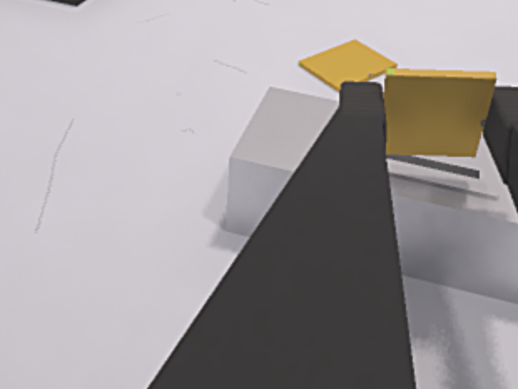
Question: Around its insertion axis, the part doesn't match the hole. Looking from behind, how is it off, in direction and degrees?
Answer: Counter-clockwise by 11°

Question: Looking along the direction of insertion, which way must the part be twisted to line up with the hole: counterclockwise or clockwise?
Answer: clockwise

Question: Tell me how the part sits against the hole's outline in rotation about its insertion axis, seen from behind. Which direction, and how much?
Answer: Counterclockwise, 11 degrees

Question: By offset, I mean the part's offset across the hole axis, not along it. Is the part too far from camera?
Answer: No

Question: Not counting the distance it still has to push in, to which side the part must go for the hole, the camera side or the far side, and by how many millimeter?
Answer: To the far side, 5 mm.

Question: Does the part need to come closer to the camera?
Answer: No.

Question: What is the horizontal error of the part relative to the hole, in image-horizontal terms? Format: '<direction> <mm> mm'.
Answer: left 1 mm

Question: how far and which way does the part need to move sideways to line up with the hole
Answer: 1 mm right

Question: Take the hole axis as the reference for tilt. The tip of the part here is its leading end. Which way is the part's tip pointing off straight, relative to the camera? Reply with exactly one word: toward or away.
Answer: away

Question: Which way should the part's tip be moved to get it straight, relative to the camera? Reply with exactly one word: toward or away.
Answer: toward
